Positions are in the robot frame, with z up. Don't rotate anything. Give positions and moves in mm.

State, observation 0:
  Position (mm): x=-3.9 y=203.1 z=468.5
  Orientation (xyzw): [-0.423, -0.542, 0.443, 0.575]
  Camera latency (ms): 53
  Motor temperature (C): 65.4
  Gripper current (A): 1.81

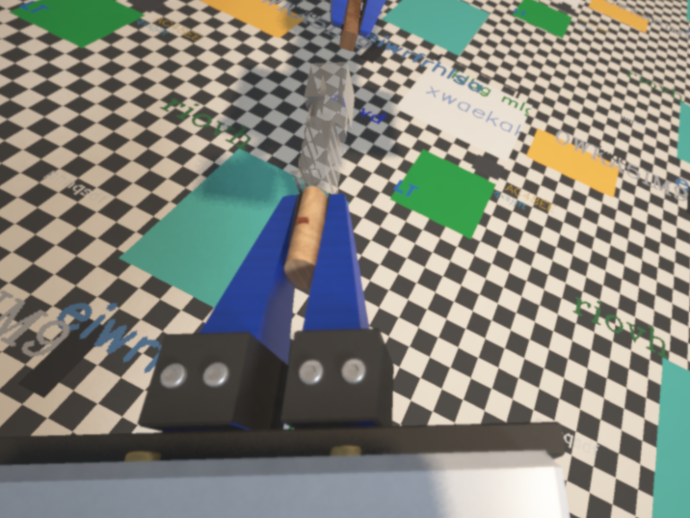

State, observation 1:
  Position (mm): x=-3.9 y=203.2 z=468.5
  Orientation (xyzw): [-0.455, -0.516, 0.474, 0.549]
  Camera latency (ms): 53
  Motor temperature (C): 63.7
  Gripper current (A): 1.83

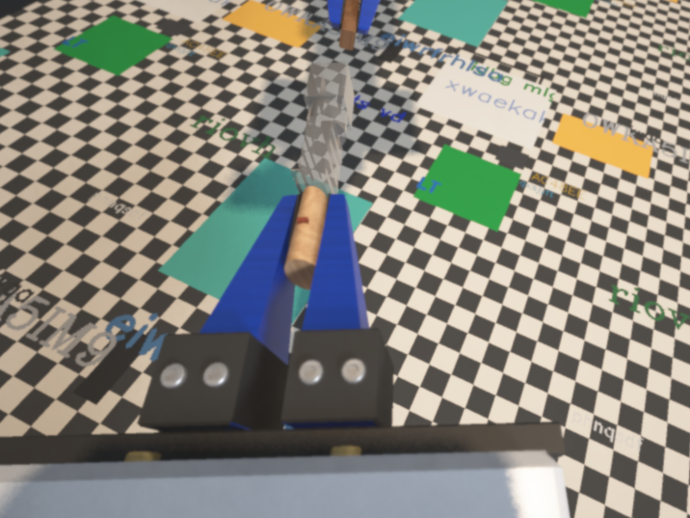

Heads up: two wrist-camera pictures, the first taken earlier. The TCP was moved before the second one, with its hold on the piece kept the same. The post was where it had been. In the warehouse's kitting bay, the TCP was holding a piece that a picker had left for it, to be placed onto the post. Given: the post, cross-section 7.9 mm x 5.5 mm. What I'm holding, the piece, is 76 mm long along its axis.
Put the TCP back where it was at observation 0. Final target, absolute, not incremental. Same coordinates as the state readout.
x=-3.9 y=203.1 z=468.5
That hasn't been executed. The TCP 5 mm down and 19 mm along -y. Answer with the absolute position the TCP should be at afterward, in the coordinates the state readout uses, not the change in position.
x=-3.9 y=184.2 z=463.5
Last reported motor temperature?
63.7 C
